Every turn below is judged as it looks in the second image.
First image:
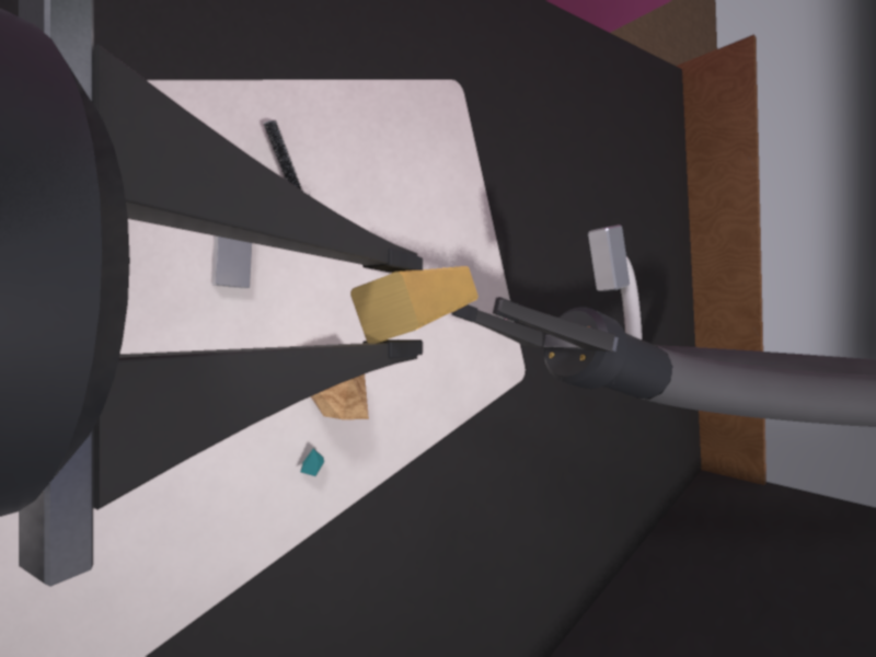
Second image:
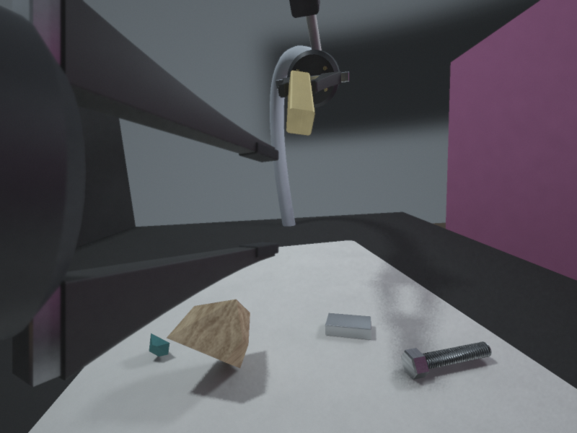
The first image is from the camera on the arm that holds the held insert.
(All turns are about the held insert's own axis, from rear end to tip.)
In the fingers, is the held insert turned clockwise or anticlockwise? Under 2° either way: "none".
clockwise
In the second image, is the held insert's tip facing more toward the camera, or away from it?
toward
